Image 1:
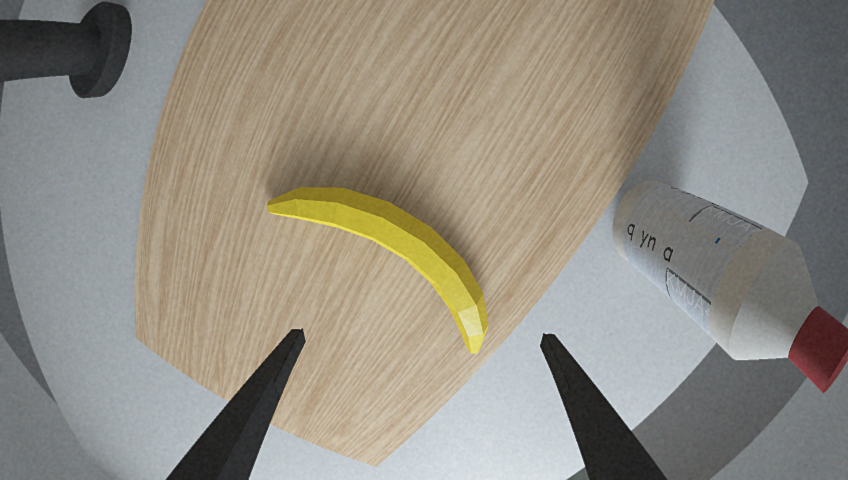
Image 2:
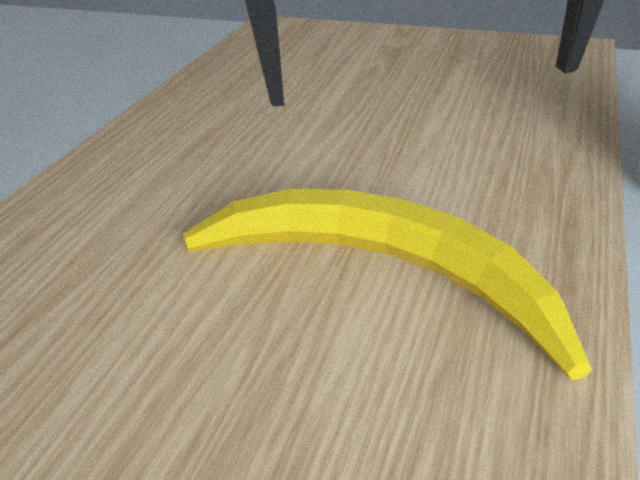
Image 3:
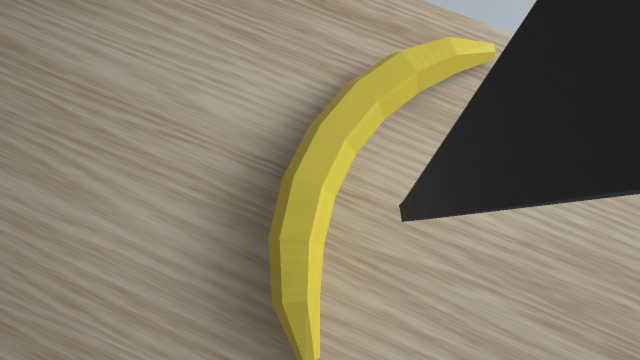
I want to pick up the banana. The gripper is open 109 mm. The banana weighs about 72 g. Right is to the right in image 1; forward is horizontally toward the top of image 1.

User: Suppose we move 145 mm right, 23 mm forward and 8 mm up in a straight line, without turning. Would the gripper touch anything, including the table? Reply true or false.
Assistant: true
